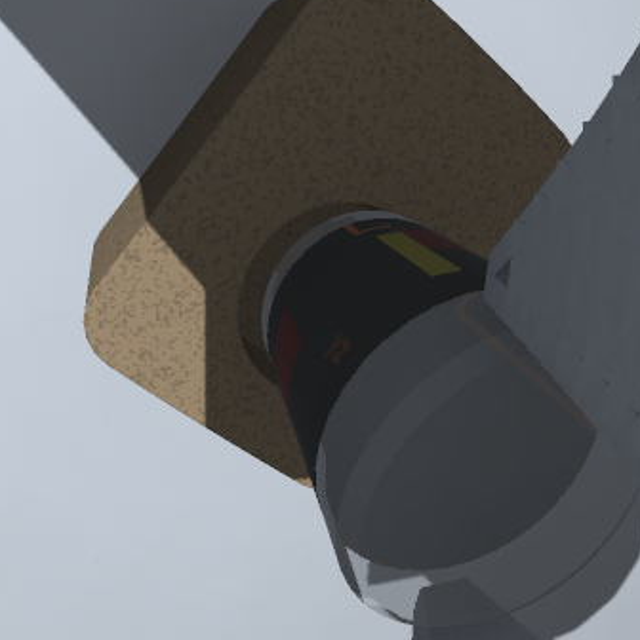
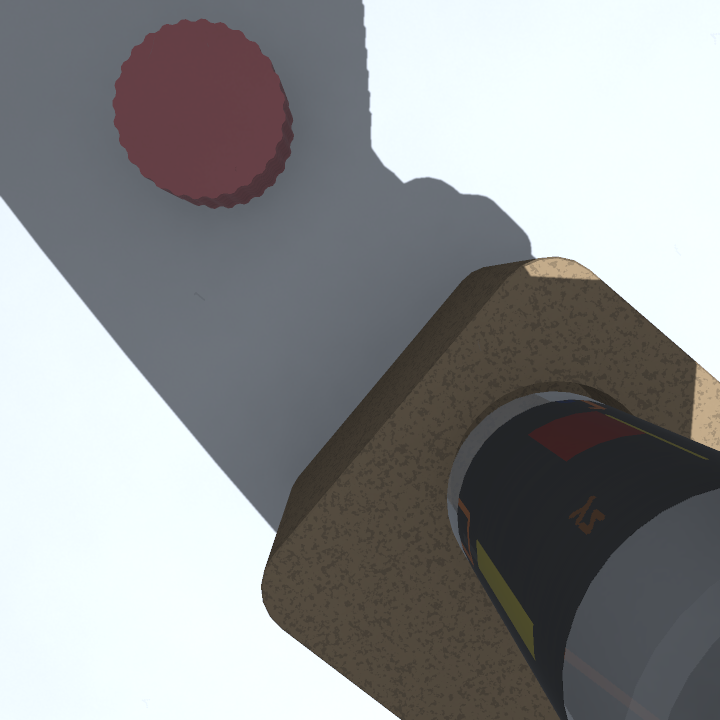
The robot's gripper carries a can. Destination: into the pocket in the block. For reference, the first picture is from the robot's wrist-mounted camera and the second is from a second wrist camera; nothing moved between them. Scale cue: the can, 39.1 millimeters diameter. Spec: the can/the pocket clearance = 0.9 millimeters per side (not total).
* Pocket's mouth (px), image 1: (339, 304)
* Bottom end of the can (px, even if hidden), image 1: (360, 309)
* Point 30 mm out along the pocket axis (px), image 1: (400, 364)
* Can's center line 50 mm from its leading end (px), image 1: (465, 435)
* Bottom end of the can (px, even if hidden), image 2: (544, 489)
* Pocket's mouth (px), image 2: (553, 482)
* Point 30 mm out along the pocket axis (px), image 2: (618, 548)
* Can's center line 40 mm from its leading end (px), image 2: (669, 599)
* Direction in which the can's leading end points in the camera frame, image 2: [-0.09, -0.13, 0.99]
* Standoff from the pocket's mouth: 3.9 mm
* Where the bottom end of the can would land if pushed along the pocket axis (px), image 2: (538, 482)
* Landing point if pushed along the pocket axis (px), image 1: (353, 303)
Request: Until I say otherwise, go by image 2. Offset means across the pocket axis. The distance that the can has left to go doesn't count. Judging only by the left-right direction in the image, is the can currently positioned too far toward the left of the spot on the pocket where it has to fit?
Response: Yes
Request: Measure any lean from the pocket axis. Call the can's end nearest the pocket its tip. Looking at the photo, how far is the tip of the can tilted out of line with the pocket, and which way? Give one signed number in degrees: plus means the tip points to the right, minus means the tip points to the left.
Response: -5°
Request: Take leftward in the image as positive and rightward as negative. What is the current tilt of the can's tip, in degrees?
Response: 5°
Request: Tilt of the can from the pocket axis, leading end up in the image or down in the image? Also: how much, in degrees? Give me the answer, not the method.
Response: Up, 1 degree
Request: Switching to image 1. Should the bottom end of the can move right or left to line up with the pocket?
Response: Left
